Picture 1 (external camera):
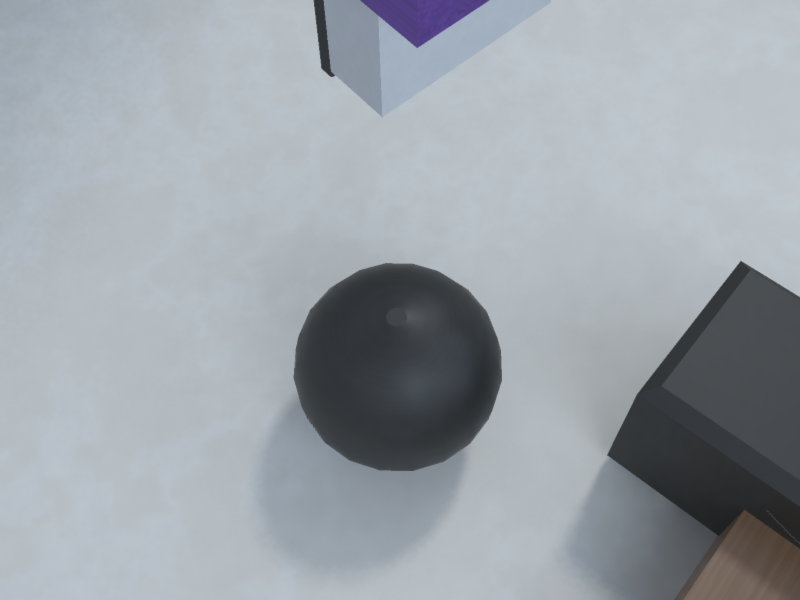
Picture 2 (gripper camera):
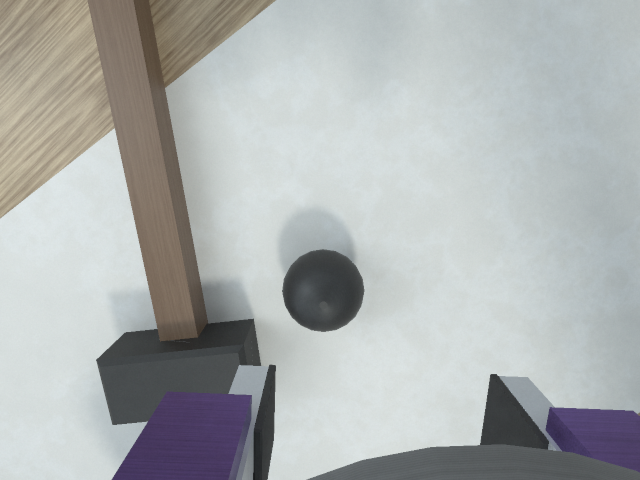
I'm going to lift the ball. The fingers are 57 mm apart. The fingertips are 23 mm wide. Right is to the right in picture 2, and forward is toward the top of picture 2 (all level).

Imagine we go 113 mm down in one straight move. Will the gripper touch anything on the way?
Yes.
